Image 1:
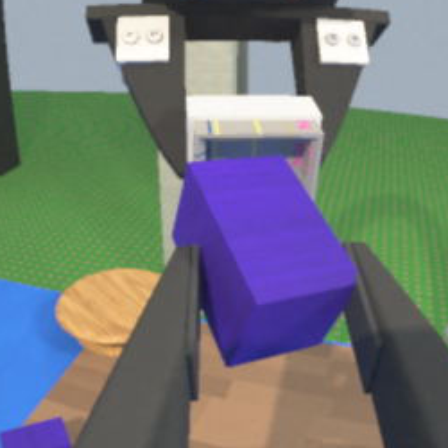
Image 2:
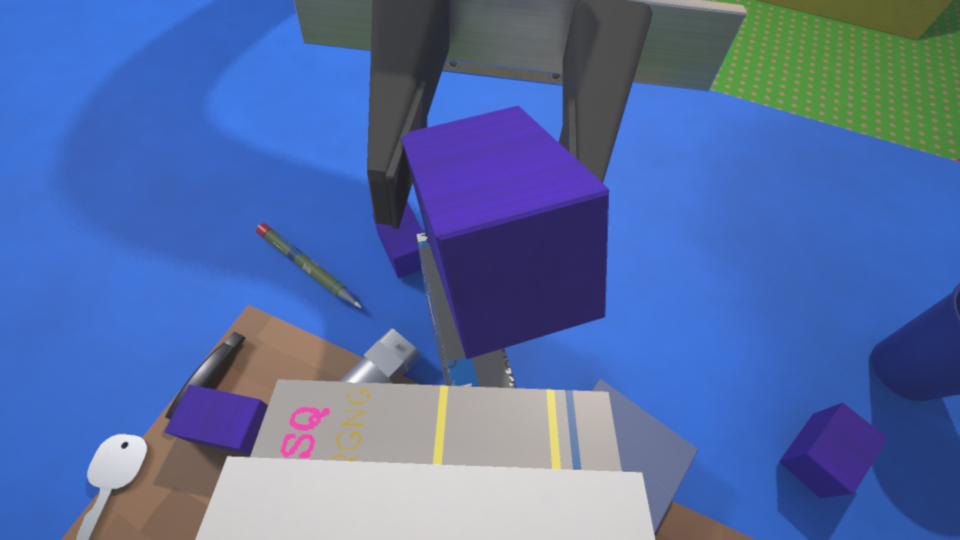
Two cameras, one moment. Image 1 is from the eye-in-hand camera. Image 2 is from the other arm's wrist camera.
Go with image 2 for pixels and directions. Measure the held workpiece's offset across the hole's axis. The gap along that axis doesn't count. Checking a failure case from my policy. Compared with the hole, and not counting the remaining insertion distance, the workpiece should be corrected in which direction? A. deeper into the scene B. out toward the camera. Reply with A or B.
A
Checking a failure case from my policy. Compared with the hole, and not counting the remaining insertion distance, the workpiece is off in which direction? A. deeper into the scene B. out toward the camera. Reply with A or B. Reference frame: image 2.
B
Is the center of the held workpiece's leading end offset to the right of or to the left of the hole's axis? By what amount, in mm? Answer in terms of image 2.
12.2 mm right
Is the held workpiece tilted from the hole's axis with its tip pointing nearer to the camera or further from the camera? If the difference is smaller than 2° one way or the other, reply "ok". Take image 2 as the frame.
Nearer
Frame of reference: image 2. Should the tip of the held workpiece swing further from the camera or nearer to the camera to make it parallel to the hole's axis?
Further
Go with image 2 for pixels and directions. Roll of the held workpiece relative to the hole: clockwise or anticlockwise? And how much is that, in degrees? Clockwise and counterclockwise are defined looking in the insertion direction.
9° clockwise
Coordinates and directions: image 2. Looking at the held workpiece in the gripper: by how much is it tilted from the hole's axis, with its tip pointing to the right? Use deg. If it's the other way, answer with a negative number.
17
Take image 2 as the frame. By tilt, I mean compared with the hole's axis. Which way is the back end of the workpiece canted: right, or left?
It's canted left.
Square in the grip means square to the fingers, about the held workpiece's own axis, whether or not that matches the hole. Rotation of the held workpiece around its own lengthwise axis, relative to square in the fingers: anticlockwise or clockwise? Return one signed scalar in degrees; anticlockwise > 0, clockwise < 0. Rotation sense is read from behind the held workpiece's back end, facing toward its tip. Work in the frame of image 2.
-14
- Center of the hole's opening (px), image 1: [256, 188]
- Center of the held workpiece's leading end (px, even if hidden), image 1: [225, 195]
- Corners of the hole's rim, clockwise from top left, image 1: [205, 144], [312, 143], [300, 228], [204, 231]
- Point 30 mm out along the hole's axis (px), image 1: [272, 252]
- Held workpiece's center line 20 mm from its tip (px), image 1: [255, 253]
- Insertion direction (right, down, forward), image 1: [-0.09, -0.61, 0.79]
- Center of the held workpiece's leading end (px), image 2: [532, 283]
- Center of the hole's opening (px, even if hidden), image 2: [447, 448]
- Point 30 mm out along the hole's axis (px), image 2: [460, 286]
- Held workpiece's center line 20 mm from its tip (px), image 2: [495, 220]
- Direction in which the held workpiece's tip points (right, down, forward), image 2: [0.26, 0.57, -0.78]
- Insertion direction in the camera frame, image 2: [-0.03, 0.75, -0.67]
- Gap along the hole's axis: 21.1 mm
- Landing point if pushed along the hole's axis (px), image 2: [540, 414]
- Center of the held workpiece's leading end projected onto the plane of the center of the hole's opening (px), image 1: [218, 154]
